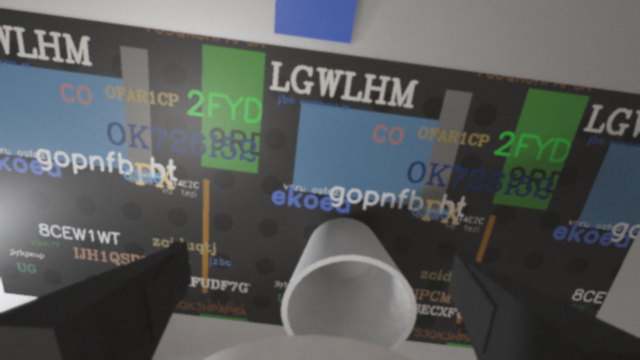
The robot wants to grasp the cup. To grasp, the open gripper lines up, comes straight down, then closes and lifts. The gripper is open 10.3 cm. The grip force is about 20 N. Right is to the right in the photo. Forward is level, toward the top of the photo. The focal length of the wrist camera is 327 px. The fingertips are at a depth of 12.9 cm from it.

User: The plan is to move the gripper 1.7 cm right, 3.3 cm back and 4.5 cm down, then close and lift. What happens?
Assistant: The fingers miss it, and close on air.

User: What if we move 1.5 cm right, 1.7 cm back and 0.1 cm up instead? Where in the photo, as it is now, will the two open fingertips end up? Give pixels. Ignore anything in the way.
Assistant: (230, 300) and (483, 310)

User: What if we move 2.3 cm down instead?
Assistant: (209, 234) and (433, 243)

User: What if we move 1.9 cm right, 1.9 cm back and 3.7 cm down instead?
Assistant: (259, 253) and (457, 261)

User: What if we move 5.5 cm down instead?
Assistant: (229, 207) and (415, 214)
